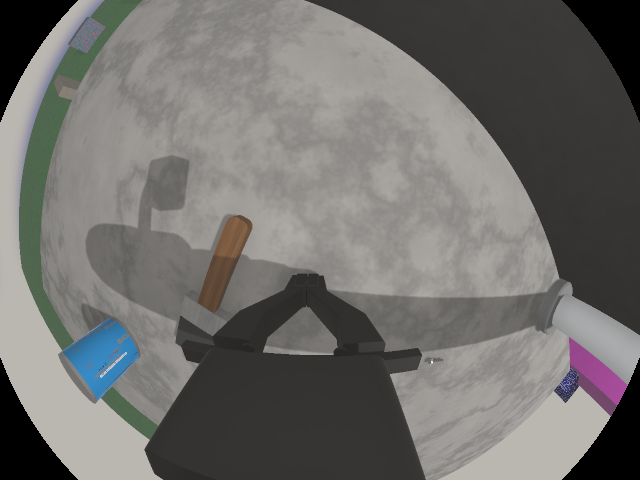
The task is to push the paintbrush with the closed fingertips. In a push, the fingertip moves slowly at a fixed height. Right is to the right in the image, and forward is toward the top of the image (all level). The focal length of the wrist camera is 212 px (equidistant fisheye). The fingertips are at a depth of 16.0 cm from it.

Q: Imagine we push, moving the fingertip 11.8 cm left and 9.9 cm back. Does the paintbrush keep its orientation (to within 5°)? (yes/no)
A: no

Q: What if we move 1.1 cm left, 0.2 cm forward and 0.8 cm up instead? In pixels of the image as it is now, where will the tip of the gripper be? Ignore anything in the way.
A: (292, 285)

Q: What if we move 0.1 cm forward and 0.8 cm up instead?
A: (307, 286)

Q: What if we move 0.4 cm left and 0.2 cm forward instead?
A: (302, 281)

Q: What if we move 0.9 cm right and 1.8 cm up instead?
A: (319, 293)
